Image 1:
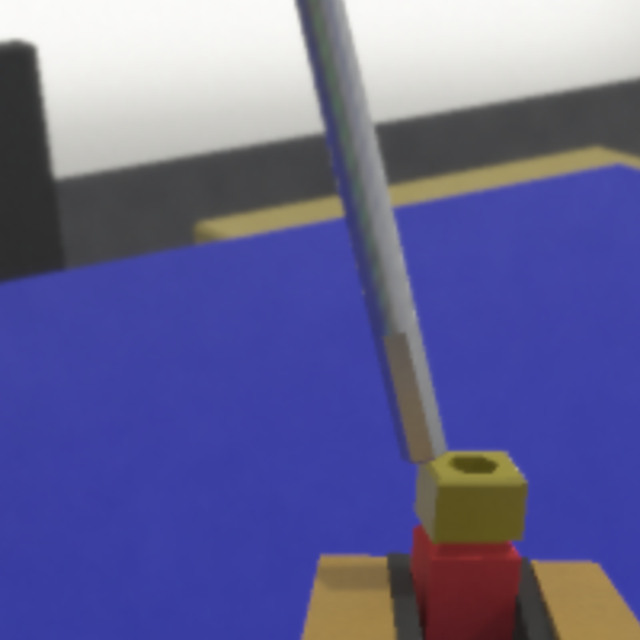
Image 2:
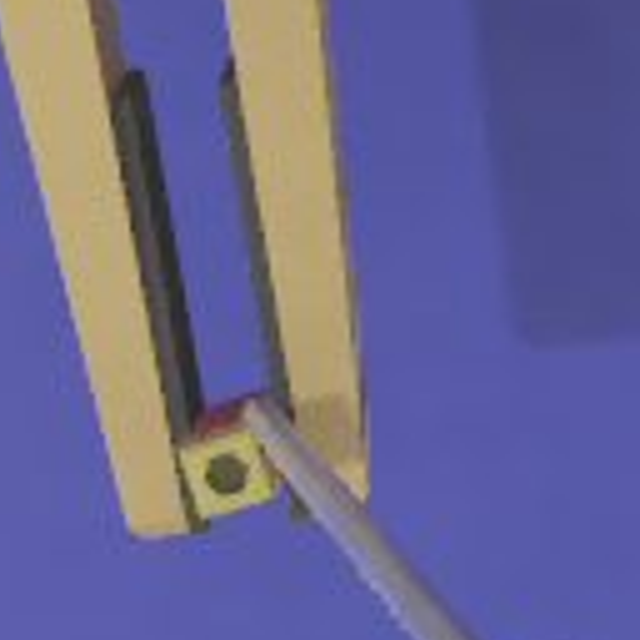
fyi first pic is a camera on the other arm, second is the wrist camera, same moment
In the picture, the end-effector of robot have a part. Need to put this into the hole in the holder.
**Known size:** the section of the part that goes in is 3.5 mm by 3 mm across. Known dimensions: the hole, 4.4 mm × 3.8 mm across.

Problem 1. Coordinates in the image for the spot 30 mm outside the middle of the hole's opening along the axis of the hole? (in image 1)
(504, 76)
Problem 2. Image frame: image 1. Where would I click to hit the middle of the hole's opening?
(472, 464)
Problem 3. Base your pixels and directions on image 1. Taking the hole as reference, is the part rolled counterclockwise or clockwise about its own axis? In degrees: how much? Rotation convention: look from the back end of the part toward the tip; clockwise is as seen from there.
Hard to tell from this view: somewhere between 40° clockwise and 9° clockwise. I'd look again from closer, or from another side.
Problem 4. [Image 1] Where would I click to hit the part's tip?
(424, 458)
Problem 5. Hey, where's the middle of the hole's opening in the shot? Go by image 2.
(226, 474)
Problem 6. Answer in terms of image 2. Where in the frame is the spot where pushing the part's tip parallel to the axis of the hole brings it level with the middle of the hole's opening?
(261, 408)
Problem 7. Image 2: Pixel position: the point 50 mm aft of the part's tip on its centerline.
(396, 579)
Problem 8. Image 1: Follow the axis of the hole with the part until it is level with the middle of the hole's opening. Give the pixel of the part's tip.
(422, 488)
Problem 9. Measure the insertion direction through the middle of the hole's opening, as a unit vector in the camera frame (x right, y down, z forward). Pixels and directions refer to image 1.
[-0.04, 0.92, 0.39]
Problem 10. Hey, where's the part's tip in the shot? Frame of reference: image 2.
(259, 413)
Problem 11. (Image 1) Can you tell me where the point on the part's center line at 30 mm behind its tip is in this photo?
(332, 58)
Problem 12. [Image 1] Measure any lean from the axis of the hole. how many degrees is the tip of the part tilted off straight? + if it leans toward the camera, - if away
+5°
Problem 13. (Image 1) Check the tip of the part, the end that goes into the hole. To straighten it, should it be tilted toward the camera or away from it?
Away from it
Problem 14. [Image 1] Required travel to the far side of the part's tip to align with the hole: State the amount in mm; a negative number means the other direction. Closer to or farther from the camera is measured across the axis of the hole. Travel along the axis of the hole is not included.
5.9
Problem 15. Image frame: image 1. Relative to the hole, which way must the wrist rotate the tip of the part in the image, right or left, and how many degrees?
Left, 17 degrees
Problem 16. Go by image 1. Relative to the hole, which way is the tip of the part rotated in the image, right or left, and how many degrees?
Right, 17 degrees
